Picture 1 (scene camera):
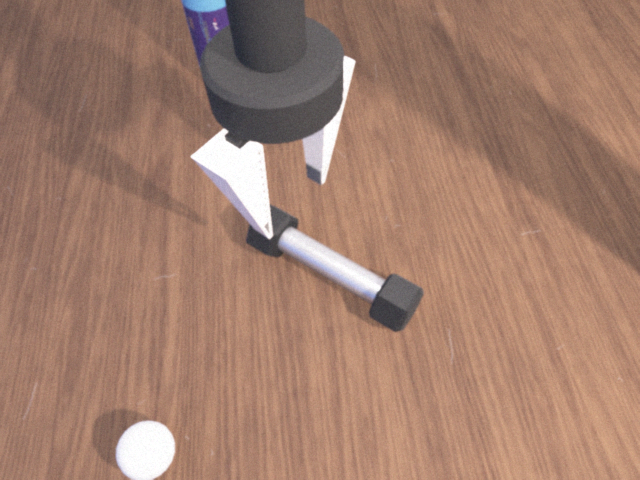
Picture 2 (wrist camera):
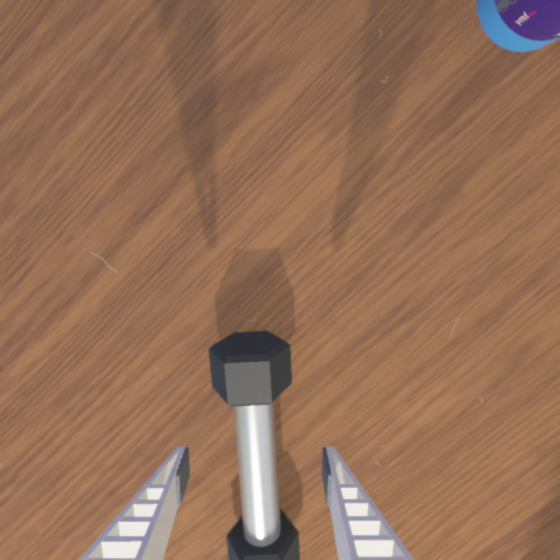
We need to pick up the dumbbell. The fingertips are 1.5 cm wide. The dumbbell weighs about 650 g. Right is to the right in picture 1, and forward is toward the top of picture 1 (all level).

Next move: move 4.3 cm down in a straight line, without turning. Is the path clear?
Yes.
